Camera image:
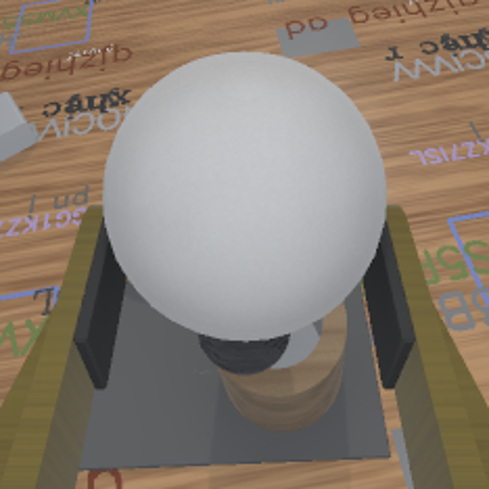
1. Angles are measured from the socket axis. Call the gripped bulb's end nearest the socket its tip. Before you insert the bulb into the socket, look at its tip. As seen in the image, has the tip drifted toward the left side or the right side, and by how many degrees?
The left side, 6 degrees
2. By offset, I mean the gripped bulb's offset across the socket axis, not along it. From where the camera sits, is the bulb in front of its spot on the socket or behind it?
in front
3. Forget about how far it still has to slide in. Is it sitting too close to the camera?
Yes
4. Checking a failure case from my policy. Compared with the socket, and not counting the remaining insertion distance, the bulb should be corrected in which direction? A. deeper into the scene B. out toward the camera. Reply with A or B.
A
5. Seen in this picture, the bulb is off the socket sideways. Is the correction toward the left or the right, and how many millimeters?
Toward the right, 9.2 mm
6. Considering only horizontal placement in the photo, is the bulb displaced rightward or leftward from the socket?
It's displaced leftward.
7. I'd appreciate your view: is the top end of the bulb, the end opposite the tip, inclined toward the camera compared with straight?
No
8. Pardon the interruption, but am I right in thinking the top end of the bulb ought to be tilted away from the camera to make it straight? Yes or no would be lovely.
No
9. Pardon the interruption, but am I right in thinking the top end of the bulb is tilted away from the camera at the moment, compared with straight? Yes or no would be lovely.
Yes
